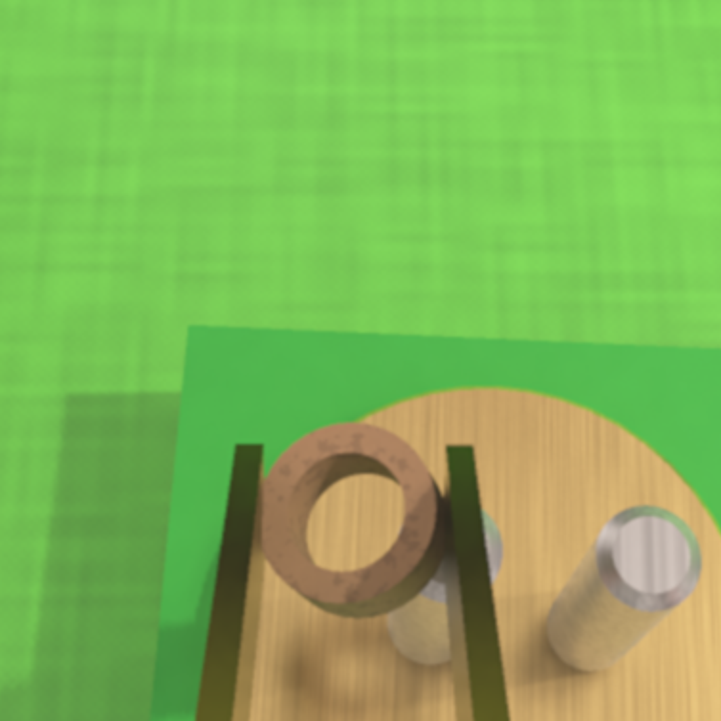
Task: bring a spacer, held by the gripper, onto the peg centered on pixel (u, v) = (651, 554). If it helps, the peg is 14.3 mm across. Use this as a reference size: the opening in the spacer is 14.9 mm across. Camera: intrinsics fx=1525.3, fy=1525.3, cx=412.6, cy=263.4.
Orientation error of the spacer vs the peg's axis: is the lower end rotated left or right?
Right
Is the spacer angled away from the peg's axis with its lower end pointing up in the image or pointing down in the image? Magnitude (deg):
1 deg down
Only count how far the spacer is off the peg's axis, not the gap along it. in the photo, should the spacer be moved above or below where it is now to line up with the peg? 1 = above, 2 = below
2
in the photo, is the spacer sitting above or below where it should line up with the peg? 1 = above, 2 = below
1
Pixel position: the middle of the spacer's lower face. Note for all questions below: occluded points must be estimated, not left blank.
(362, 530)
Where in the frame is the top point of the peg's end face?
(649, 516)
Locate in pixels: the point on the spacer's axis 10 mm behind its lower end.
(345, 511)
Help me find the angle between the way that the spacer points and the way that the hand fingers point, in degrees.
49
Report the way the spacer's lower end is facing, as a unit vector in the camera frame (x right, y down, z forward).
[0.18, 0.39, 0.90]
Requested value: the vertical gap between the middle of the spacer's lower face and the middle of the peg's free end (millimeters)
4.1
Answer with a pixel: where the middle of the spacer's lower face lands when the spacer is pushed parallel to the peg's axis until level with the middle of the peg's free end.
(362, 537)
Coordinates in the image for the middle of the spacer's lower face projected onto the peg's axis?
(657, 547)
